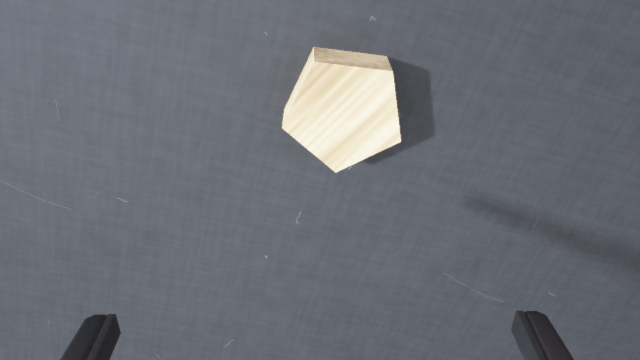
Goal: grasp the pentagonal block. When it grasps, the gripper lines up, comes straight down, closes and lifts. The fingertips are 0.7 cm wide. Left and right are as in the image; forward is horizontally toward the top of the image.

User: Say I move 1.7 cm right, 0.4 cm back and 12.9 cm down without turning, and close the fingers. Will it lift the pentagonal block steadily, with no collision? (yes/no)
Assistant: yes
